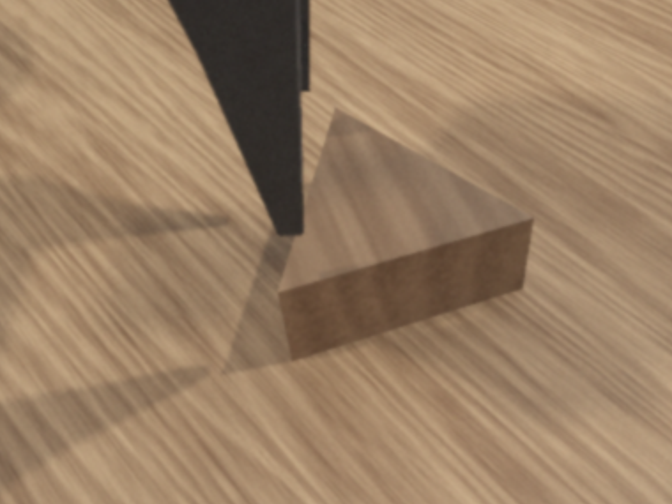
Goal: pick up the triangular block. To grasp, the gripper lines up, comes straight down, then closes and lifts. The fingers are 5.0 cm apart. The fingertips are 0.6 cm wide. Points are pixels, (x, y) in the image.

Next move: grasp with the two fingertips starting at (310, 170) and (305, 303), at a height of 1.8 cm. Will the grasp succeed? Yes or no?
No
